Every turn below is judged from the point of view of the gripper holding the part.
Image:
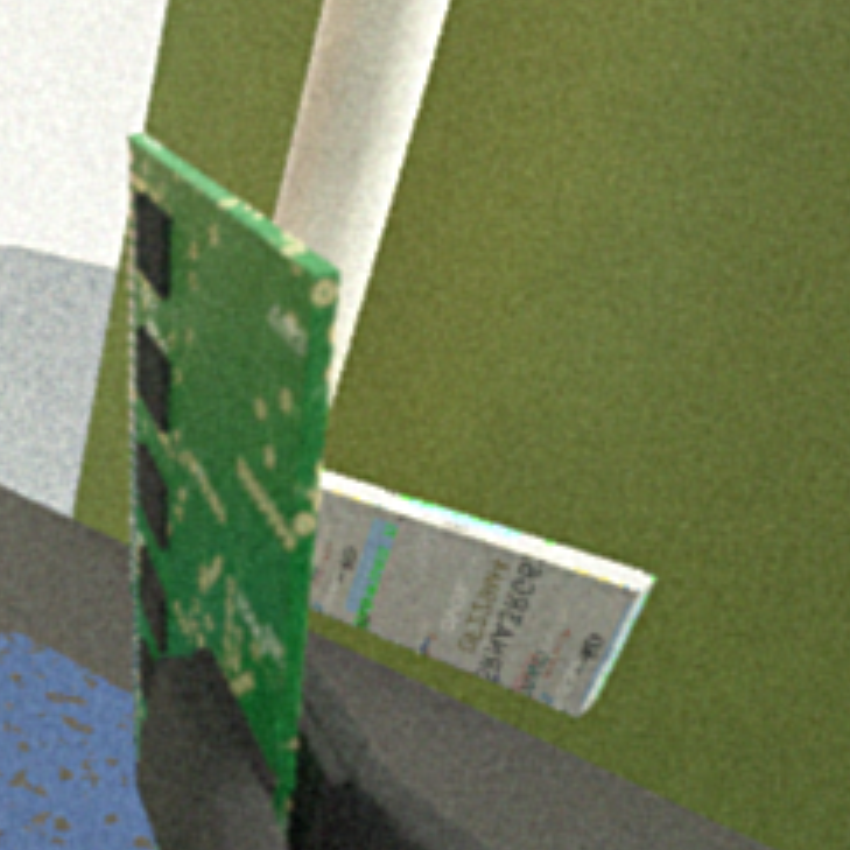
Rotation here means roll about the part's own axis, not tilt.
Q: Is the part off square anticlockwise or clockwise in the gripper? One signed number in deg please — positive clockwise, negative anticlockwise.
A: -9
